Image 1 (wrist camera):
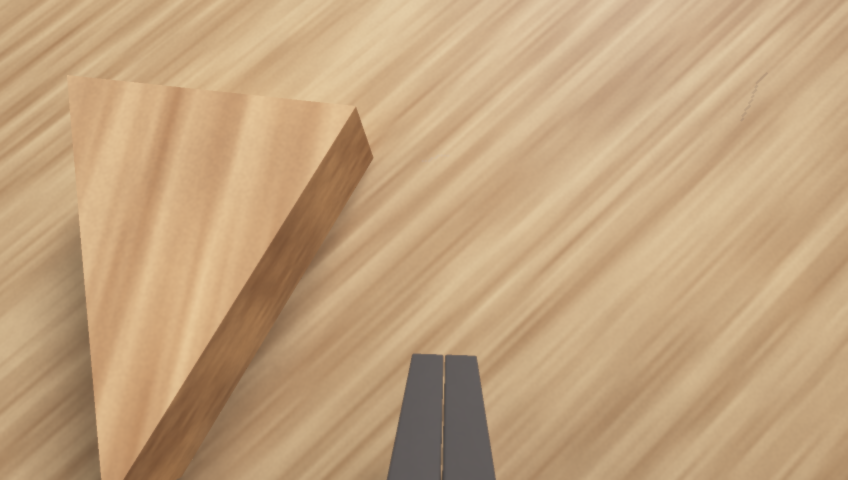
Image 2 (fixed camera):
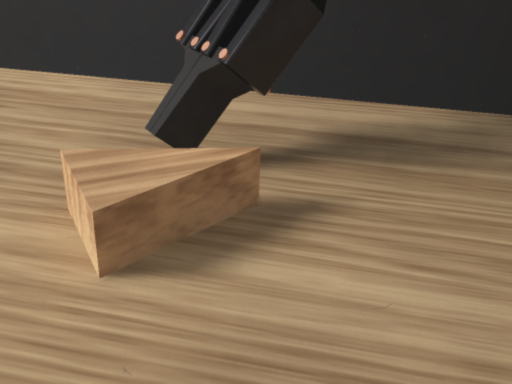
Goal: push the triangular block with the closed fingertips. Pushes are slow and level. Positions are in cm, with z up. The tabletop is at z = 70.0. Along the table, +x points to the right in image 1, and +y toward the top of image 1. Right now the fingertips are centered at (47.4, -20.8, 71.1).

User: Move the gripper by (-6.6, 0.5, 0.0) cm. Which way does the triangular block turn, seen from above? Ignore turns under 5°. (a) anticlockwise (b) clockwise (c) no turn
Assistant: b

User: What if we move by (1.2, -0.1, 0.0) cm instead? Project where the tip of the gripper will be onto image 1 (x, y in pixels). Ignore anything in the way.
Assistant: (512, 410)

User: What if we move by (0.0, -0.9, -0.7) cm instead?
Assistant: (443, 452)
